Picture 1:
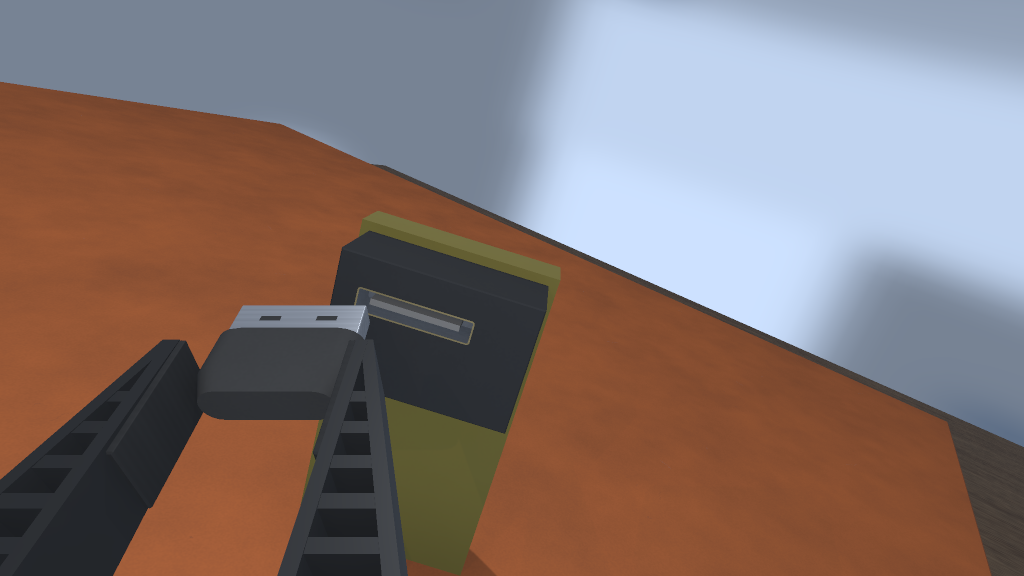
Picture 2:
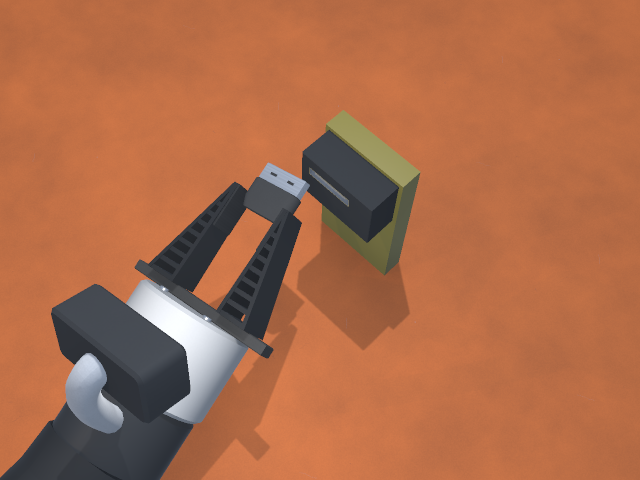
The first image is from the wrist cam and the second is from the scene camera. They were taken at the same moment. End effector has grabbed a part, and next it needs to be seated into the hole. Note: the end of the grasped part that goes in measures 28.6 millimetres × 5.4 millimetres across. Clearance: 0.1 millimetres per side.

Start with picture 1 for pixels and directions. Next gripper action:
Swing the part's rear end 4° to the left and 21° toward the top of the picture, pivoting on its leading end. Twist it 16° clockwise, as seen from its rear end. Move the part 23.2 mm to the right and 2.6 mm toward the bottom of the picture. Then guide it straight in.
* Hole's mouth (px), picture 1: (413, 316)
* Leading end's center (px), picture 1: (307, 313)
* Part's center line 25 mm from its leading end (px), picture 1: (271, 396)
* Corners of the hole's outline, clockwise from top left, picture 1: (359, 288), (473, 323), (467, 343), (354, 309)
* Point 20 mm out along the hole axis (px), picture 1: (390, 348)
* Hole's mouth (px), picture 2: (329, 187)
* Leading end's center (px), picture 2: (288, 173)
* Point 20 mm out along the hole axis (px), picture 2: (302, 209)
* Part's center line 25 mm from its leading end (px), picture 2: (264, 212)
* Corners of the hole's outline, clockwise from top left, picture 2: (310, 167), (348, 200), (348, 206), (309, 173)
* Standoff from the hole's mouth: 7.6 mm
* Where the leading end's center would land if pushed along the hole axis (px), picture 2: (298, 165)
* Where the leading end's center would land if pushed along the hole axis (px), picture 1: (320, 303)
